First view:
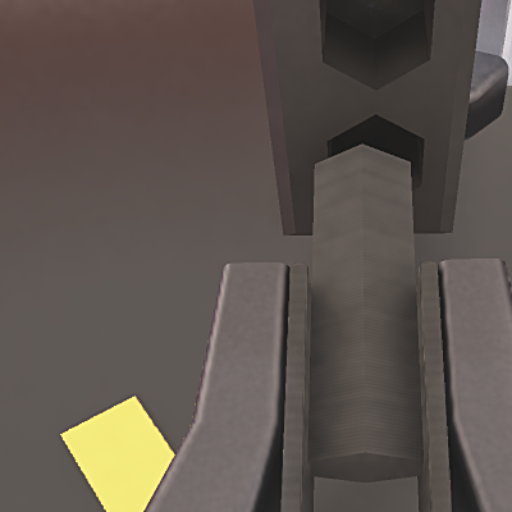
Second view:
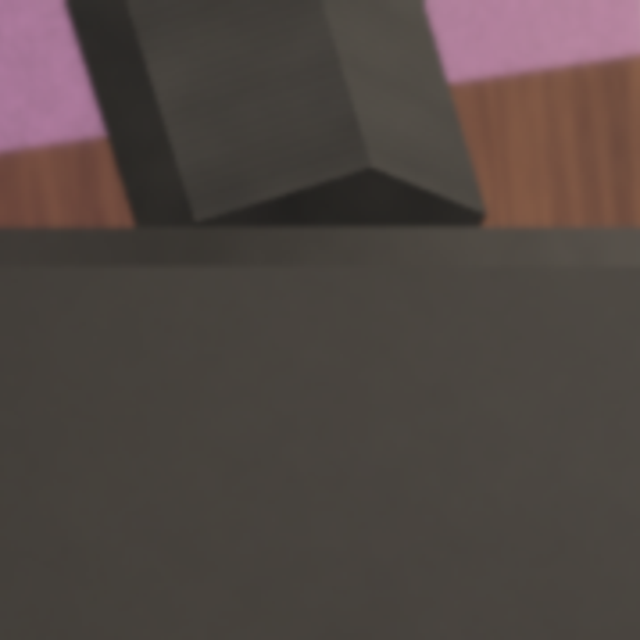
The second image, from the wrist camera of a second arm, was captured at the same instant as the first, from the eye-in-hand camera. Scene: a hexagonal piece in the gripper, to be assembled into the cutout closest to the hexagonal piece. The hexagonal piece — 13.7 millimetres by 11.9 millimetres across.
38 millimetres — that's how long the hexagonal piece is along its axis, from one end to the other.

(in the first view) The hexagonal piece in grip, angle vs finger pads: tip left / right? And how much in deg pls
0 deg

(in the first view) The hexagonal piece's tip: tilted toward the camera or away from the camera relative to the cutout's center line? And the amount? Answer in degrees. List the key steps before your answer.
Tip at (362, 180)
30 mm back along its center line: (364, 401)
If it were straight, that would be at (363, 361)
The difference has a component of 48.9 px away from the camera
At about 5.75 px/mm, that's 48.9 / 5.75 = 8.5 mm
Its tail end leans asin(8.5 / 30) = 16° that way, so its tip points toward the camera
Final answer: 16 deg toward
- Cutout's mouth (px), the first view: (375, 164)
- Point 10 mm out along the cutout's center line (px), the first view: (376, 212)
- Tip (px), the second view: (325, 265)
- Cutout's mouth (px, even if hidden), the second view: (316, 339)
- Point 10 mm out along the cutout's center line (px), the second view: (309, 69)
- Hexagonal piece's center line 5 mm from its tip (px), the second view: (286, 139)
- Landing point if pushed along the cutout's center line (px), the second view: (327, 356)
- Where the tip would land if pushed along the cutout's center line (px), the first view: (362, 164)
